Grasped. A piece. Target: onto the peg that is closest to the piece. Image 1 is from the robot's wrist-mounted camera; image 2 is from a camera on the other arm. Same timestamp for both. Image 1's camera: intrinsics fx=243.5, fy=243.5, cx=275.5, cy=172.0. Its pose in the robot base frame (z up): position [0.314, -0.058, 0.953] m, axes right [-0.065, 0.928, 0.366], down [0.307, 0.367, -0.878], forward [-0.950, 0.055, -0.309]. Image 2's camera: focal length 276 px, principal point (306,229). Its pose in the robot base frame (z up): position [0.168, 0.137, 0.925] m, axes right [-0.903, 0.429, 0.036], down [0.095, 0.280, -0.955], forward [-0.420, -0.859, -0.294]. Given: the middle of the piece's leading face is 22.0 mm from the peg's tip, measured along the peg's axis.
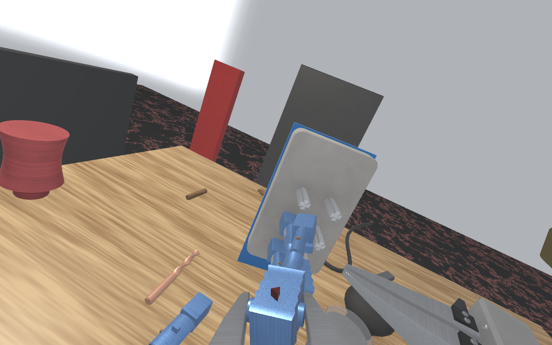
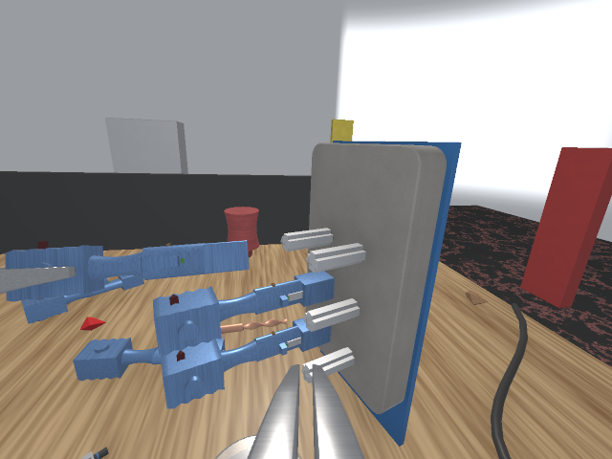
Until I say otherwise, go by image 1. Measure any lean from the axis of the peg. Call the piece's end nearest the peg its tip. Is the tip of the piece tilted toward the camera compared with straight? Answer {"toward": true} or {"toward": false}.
{"toward": false}
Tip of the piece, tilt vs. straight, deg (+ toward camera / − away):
-7°
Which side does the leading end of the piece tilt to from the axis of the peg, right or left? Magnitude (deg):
right, 14°
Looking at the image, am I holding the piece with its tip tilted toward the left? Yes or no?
No
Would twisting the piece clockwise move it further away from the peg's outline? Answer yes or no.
No
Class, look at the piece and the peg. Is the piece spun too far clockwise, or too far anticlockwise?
anticlockwise
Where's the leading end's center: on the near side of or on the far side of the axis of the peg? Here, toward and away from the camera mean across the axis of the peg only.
far side
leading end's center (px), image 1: (306,222)
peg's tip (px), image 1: (304,206)
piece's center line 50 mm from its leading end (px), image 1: (295,257)
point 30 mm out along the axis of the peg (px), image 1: (309,223)
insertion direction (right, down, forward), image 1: [0.00, -0.33, 0.94]
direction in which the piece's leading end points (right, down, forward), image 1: [0.26, -0.26, 0.93]
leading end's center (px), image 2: (248,254)
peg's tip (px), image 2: (282,243)
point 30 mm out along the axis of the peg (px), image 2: (233,250)
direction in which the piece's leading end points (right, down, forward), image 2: [0.97, -0.07, 0.23]
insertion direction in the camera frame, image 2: [0.87, -0.11, 0.47]
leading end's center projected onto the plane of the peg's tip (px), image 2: (283,249)
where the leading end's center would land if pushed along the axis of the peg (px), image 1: (303,210)
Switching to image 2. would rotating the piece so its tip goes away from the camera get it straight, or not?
yes
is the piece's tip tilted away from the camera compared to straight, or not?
no
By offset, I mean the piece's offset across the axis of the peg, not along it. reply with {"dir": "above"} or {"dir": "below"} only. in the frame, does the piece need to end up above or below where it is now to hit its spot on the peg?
{"dir": "above"}
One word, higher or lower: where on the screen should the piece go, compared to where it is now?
higher
